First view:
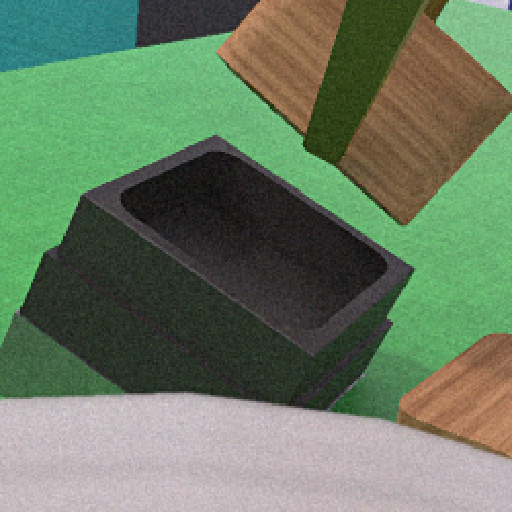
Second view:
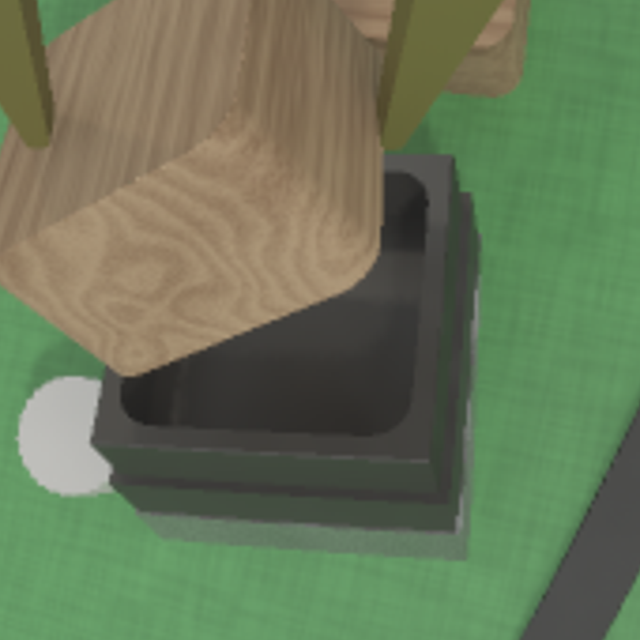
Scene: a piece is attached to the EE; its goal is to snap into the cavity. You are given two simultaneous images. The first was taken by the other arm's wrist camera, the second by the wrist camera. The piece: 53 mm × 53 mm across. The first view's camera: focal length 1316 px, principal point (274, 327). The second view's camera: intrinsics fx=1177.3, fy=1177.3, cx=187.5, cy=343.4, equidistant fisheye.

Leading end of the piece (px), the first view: (314, 145)
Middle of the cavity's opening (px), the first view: (260, 233)
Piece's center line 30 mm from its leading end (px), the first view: (407, 42)
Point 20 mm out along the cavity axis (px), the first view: (296, 162)
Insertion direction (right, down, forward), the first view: [-0.41, 0.76, 0.51]
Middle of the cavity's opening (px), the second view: (275, 294)
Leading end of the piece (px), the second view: (250, 209)
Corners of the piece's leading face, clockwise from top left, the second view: (155, 161), (385, 40), (379, 277), (108, 387)
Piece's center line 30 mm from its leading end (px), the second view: (127, 96)
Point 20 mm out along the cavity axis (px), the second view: (249, 240)
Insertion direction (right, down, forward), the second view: [0.29, 0.43, 0.86]
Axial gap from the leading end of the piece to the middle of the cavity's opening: 26 mm
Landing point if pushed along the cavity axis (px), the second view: (284, 284)
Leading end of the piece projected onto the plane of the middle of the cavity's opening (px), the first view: (265, 239)
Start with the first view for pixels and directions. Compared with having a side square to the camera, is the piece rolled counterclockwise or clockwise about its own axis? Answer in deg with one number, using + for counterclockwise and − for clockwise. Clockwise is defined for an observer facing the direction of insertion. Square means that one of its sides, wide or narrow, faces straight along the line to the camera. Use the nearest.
-4
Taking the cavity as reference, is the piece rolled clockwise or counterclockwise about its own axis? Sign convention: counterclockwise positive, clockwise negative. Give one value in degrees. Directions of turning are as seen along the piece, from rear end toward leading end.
8
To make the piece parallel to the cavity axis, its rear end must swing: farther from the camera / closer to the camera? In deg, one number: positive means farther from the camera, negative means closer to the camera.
-24
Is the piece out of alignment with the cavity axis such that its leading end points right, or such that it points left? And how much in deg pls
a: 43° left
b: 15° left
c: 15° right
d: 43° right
b
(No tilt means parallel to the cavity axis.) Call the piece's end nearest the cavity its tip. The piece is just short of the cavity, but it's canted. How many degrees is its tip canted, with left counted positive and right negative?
+15°
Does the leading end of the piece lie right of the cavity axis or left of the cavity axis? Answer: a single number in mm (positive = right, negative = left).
2
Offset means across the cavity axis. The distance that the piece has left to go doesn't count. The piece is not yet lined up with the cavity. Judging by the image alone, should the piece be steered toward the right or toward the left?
Toward the left
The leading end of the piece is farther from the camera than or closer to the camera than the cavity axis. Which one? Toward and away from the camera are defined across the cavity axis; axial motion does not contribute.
Closer
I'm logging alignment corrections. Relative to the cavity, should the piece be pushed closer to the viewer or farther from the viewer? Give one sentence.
It should be pushed farther from the viewer.
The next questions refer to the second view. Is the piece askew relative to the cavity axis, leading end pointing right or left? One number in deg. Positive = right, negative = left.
18
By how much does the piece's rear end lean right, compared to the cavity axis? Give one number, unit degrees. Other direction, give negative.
-18
